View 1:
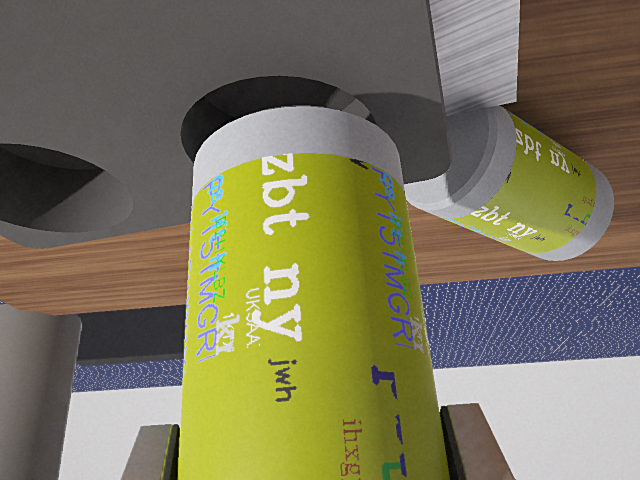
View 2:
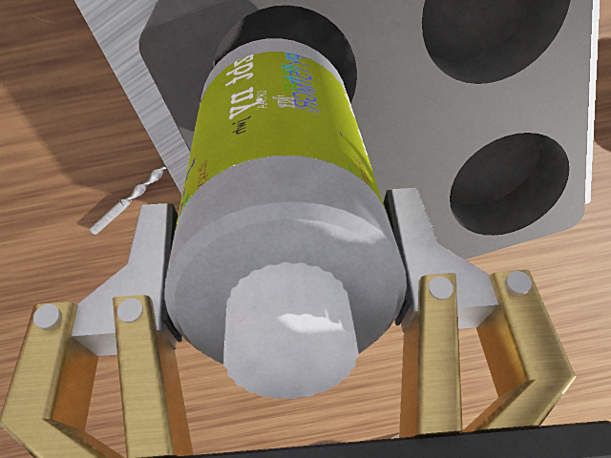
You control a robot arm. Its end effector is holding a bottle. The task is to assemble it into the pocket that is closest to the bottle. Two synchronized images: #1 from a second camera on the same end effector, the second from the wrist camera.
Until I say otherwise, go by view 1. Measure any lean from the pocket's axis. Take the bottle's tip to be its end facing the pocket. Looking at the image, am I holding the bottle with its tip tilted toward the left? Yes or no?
Yes
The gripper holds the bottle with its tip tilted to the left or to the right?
The tip is tilted to the left.
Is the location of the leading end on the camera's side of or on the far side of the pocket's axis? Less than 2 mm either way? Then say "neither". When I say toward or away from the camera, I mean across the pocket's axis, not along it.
camera's side
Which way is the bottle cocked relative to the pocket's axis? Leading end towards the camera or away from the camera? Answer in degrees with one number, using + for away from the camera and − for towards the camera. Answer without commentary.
1
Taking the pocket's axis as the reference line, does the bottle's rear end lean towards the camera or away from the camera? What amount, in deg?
towards, 1°
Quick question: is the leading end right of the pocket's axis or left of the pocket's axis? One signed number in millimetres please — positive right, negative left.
3.8
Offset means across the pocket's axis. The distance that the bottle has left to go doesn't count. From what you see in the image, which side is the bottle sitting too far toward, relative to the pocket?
The right
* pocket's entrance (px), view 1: (280, 144)
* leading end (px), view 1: (297, 167)
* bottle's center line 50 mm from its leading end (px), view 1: (309, 392)
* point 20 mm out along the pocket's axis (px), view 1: (281, 217)
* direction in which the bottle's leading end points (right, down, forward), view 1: [-0.06, -0.89, 0.45]
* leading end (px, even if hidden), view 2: (275, 109)
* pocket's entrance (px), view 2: (285, 82)
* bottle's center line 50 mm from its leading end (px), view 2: (281, 201)
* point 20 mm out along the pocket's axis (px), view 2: (290, 107)
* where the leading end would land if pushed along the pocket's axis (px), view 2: (273, 97)
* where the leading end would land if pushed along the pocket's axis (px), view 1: (296, 131)
